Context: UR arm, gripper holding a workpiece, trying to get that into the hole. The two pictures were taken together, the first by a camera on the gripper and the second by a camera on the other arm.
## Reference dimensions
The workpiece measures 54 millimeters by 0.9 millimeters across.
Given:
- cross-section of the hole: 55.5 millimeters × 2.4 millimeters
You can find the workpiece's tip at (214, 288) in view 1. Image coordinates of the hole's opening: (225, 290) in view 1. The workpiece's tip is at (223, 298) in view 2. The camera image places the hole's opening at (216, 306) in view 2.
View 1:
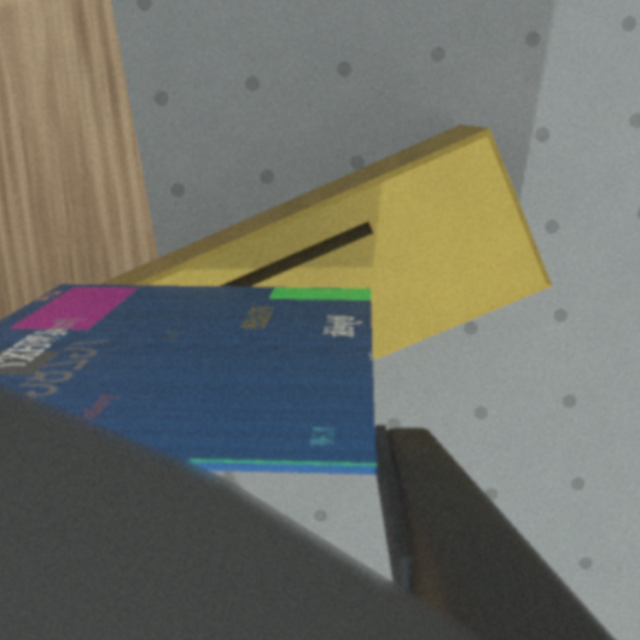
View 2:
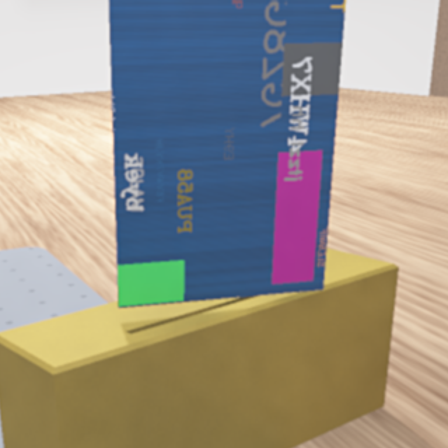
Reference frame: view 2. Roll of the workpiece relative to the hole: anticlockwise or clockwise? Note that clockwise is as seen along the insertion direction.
clockwise
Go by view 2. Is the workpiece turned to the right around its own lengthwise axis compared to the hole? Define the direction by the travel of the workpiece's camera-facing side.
no
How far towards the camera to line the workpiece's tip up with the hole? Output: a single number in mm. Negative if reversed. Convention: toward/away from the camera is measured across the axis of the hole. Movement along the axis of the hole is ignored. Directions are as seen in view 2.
-0.2
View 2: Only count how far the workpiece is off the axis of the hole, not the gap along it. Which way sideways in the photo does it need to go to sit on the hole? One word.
left
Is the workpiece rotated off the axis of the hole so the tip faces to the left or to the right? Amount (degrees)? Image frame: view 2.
left, 1°
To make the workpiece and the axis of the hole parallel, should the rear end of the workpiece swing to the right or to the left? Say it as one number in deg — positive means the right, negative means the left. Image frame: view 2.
-1
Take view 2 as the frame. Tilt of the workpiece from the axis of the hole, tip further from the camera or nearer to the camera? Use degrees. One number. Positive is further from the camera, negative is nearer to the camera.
-1
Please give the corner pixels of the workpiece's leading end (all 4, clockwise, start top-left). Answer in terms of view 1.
(69, 283), (363, 287), (362, 292), (69, 288)
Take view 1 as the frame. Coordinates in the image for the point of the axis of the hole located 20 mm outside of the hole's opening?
(210, 312)
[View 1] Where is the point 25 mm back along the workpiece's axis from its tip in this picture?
(190, 318)
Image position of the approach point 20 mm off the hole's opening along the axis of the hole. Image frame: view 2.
(216, 228)
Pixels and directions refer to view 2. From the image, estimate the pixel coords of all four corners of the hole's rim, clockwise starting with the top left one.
(125, 331), (289, 283), (295, 285), (131, 334)
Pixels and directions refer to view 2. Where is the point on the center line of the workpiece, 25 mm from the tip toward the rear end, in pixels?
(225, 198)
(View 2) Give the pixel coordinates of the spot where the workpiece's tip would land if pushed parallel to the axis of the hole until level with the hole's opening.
(223, 306)
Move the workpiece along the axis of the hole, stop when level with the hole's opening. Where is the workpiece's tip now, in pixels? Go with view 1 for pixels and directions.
(216, 286)
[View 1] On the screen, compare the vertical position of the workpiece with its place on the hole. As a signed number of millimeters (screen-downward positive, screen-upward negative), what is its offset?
-0.7 mm
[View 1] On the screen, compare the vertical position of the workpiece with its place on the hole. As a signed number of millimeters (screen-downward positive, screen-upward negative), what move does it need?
+0.7 mm
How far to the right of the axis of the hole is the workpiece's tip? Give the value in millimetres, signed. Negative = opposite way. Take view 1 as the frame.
-1.6
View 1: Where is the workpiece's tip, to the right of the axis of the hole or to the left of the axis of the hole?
left
